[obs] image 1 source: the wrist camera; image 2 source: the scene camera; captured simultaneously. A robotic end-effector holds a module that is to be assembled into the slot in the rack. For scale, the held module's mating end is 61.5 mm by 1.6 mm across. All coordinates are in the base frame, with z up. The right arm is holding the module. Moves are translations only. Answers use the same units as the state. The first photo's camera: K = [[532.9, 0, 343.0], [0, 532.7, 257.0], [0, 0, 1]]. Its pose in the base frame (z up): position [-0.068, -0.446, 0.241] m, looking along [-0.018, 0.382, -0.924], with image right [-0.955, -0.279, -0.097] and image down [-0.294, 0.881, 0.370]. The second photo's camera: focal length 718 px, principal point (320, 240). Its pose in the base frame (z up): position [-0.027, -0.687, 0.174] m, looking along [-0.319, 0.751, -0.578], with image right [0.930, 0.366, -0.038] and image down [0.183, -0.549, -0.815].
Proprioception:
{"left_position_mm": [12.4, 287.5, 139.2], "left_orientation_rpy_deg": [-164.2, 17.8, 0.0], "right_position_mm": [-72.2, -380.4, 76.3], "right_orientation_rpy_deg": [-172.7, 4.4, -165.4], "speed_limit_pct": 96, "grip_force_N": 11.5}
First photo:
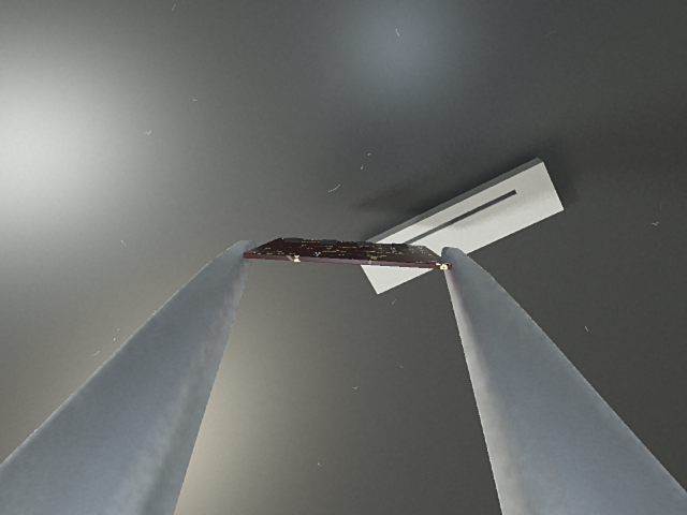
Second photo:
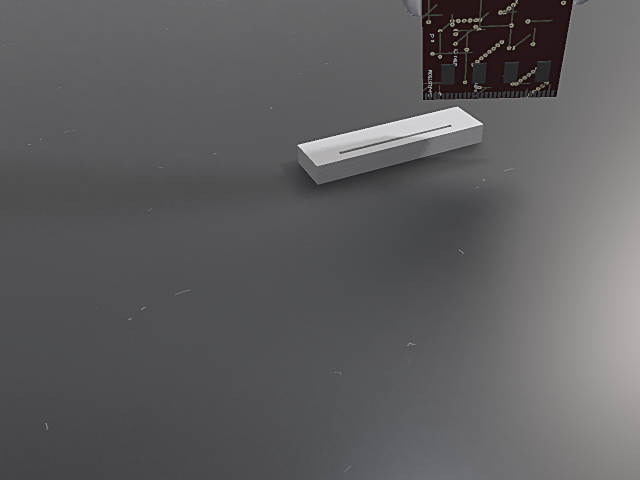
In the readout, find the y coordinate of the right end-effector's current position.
-380.4
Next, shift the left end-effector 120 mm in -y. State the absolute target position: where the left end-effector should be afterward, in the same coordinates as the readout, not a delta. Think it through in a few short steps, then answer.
Now at [12.4, 287.5, 139.2]
Move by [0.0, -120.0, 0.0]
x: 12.4 + 0.0 = 12.4
y: 287.5 - 120.0 = 167.5
z: 139.2 + 0.0 = 139.2
=> [12.4, 167.5, 139.2]
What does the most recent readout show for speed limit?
96%
